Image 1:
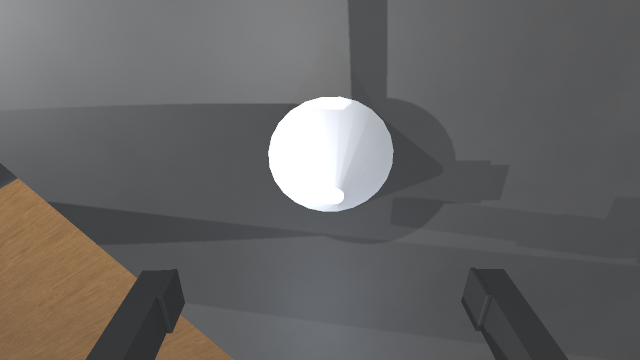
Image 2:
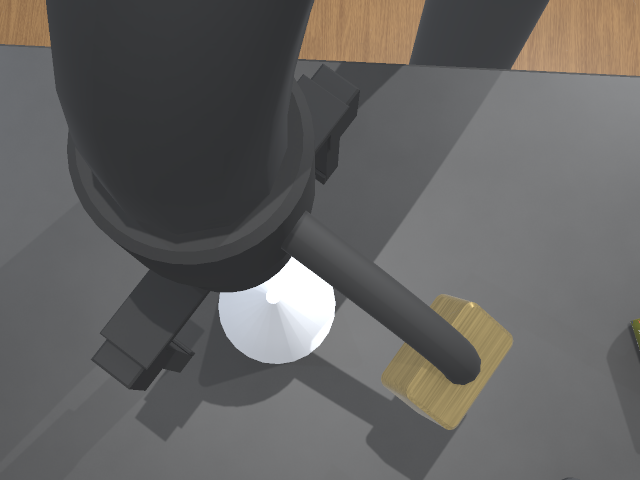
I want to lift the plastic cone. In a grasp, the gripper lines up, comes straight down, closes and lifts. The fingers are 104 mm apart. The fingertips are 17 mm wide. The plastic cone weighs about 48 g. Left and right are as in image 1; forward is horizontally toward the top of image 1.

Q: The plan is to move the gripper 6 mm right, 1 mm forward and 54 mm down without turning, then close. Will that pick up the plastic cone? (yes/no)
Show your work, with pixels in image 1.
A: Open fingertips: (230, 206) and (436, 206)
Their height above the table: 21 mm
Way in: clear.
The fingers overlap it by 13 mm from their tips.
They meet a corner or a slope.
That's too steep for friction to hold.
Answer: no

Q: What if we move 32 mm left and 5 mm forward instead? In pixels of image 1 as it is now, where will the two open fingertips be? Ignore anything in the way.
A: (90, 275) and (380, 274)

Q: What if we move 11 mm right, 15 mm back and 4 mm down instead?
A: (220, 306) and (482, 304)

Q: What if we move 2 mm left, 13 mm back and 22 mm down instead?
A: (199, 272) and (435, 271)

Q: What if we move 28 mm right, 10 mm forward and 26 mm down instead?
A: (265, 222) and (510, 221)

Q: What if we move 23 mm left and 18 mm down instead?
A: (140, 254) and (392, 253)

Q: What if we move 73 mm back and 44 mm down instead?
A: (230, 326) and (411, 325)
